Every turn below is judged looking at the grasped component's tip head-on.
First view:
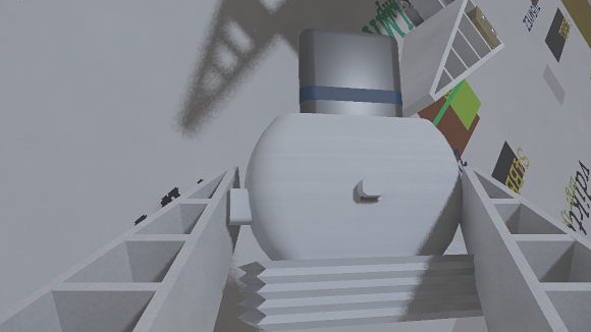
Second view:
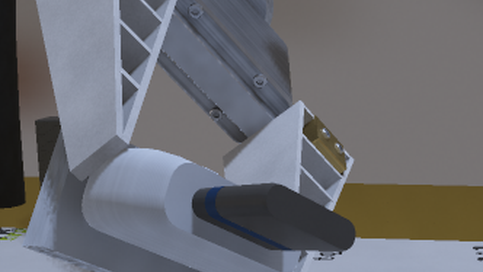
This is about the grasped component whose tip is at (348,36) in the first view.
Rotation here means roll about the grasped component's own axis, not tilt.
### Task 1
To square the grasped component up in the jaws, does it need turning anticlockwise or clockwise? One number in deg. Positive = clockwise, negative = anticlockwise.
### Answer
17.7
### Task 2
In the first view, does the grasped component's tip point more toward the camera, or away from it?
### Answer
Away
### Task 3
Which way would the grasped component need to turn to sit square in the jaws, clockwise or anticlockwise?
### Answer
Clockwise
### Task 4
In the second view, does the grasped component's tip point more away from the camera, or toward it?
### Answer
Toward
